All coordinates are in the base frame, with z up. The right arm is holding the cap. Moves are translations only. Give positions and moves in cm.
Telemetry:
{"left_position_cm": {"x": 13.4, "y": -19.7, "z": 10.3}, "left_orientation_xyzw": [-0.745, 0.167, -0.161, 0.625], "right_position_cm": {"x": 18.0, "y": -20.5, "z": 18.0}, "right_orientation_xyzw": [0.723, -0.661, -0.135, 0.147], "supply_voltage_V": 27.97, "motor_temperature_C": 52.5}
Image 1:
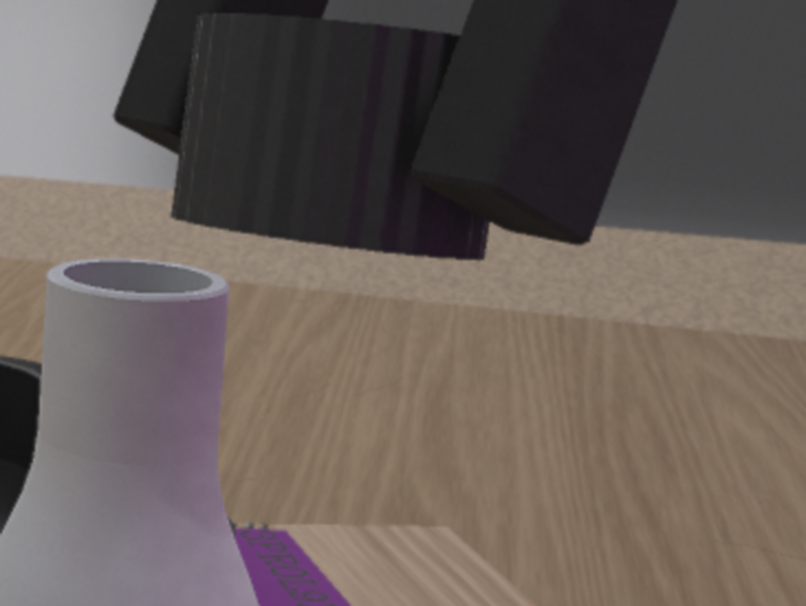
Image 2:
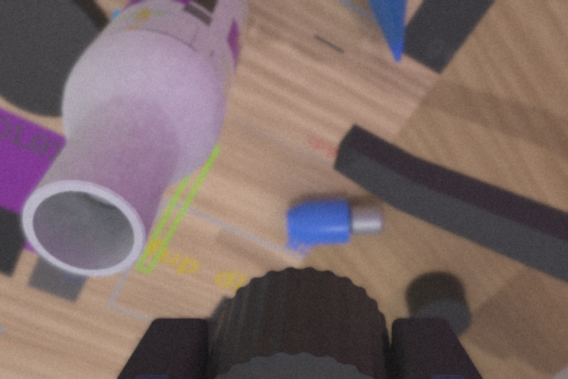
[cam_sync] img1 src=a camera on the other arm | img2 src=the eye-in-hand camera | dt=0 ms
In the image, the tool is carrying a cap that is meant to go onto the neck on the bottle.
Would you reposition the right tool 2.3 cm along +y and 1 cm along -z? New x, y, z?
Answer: {"x": 18.0, "y": -18.2, "z": 17.0}
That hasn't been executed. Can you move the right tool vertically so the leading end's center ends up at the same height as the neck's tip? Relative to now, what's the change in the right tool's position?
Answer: {"x": 0.0, "y": 0.0, "z": -1.2}
